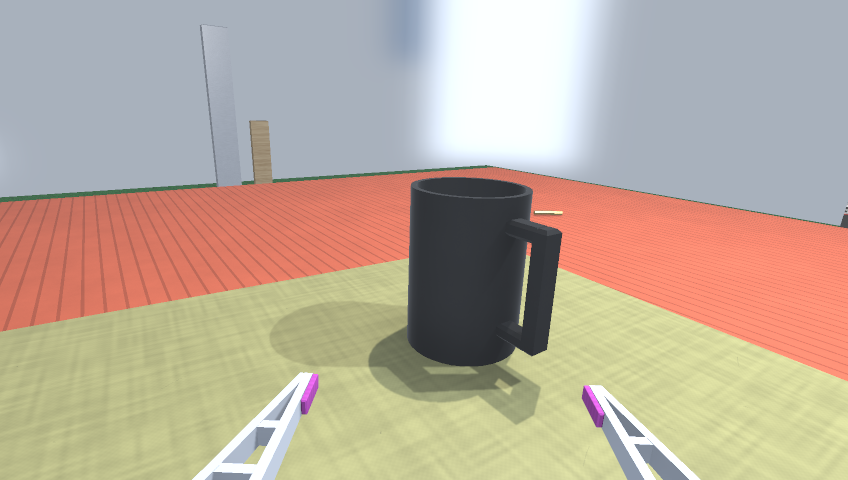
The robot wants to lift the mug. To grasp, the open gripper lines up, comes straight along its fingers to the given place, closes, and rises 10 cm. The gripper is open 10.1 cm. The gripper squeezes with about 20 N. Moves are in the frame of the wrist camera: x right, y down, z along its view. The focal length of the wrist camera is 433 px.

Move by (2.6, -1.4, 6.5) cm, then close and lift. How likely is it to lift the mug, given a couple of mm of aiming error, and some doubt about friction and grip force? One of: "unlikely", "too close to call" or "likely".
unlikely

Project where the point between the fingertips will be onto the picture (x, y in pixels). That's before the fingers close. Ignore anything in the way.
(490, 317)

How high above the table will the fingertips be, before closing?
4.0 cm

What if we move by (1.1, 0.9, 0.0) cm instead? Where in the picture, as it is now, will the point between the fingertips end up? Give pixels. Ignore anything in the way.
(478, 409)

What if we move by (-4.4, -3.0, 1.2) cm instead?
(340, 303)
